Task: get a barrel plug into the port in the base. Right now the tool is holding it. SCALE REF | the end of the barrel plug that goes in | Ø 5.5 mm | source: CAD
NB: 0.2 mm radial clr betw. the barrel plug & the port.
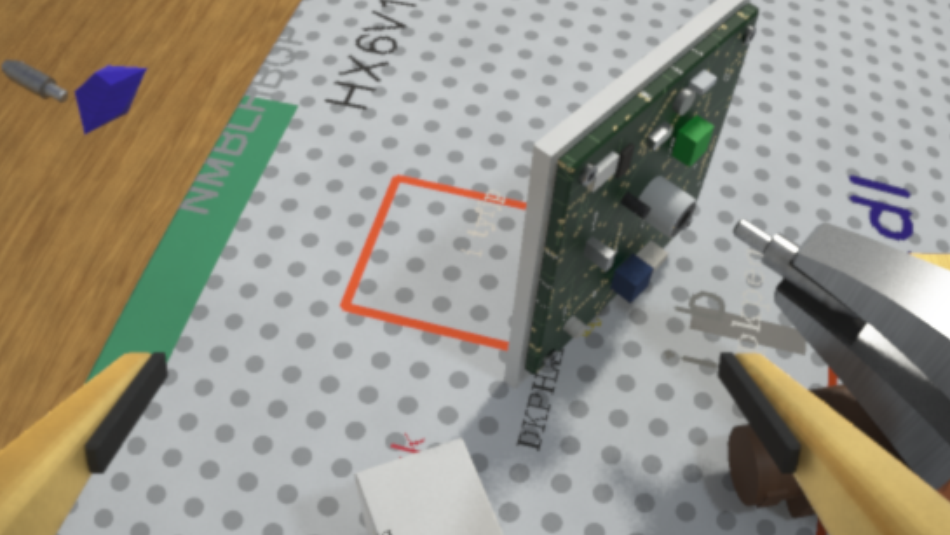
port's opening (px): [683, 219]
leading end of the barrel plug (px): [736, 225]
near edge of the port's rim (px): [681, 218]
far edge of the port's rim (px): [685, 220]
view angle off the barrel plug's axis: 79°
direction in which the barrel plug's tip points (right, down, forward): [-0.73, -0.54, 0.42]
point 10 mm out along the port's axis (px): [713, 240]
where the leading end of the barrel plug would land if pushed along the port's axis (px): [701, 201]
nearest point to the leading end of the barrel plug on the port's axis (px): [719, 245]
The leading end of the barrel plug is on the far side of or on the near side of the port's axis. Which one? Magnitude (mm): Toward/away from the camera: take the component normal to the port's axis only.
5.3 mm to the far side
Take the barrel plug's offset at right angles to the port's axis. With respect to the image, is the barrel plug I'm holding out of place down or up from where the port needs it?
up
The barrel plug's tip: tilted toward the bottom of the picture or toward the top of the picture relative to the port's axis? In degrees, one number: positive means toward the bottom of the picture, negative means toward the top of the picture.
2
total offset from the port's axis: 8.8 mm
